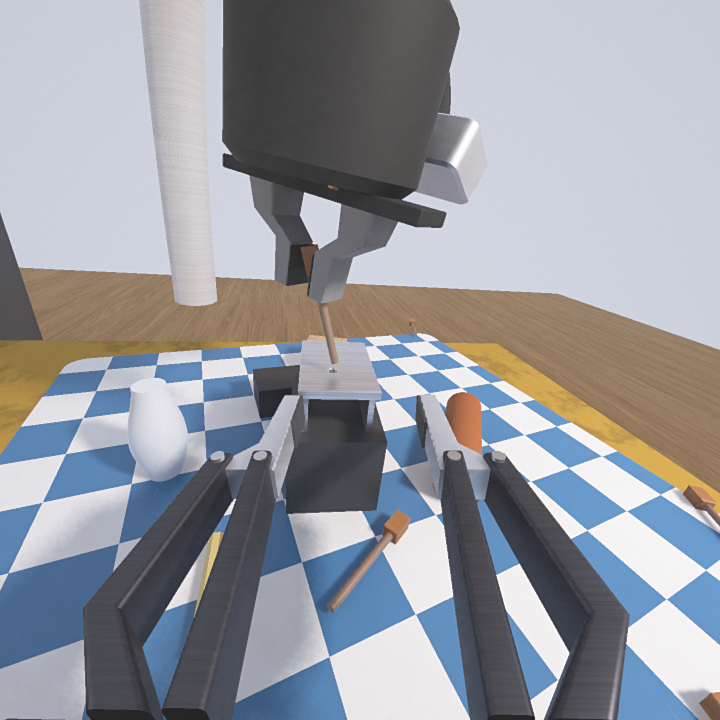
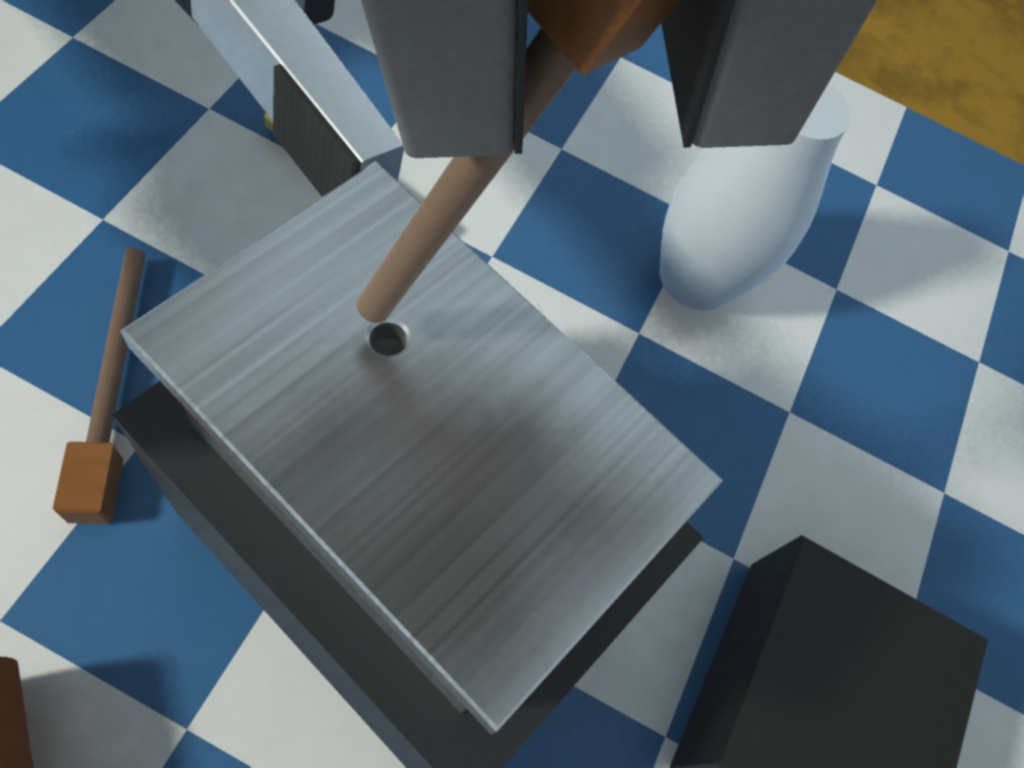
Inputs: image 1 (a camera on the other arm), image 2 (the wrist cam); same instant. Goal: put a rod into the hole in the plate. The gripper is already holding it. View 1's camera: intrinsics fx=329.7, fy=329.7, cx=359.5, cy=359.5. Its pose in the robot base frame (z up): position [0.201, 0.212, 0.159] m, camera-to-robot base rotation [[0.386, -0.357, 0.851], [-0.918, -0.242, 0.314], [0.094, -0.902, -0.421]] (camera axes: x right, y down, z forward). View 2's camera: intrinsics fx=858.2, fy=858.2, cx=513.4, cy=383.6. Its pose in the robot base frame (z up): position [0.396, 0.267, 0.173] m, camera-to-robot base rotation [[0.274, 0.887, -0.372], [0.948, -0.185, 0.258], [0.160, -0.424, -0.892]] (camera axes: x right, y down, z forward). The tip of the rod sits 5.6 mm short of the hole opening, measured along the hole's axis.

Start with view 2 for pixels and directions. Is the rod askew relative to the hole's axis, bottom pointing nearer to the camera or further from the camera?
nearer

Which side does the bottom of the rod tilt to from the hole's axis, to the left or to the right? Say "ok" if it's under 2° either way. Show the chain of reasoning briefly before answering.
Bottom at [373, 307]
30 mm back along its center line: [485, 151]
If it were straight, that would be at [377, 137]
The difference has a component of 109.0 px to the right
At about 11.07 px/mm, that's 109.0 / 11.07 = 9.8 mm
Its top leans asin(9.8 / 30) = 19° that way, so its bottom points to the left
Final answer: left

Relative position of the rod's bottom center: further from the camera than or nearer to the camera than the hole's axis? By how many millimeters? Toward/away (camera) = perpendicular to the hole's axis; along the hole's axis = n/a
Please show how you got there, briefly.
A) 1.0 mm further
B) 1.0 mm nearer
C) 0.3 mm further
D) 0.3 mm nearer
View 2: bottom at [373, 307], hole at [388, 337]
View 1: bottom at [335, 362], hole at [332, 370]
Let g be the gap along the axis, d the offset away from view 2's camera, and s the offset to the right in view 2
s ≈ -2.0 mm
In view 2 it looks 3.5 mm out along the axis: 0.47 g + 0.88 d + 0.02 s = 3.5
In view 1 it looks 4.1 mm out along the axis: 0.89 g - 0.35 d + 0.29 s = 4.1
Solving: g = 5.7 mm, d = 1.0 mm
Final answer: A

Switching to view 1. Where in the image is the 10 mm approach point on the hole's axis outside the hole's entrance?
[334, 353]

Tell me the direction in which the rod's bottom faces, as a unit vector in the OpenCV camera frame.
[0.19, 0.95, 0.25]

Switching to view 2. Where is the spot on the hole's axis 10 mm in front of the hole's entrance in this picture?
[390, 296]

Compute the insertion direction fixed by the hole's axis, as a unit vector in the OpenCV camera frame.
[-0.16, 0.42, 0.89]

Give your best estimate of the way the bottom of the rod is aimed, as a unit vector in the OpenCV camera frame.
[-0.47, 0.41, 0.78]

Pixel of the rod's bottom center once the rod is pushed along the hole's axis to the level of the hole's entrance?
[372, 329]

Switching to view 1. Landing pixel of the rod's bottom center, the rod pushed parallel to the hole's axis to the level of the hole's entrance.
[334, 372]

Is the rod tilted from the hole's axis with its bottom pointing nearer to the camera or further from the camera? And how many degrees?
11° nearer

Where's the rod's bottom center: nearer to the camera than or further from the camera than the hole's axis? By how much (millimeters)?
2.0 mm nearer

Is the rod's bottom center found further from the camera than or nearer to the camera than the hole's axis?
nearer
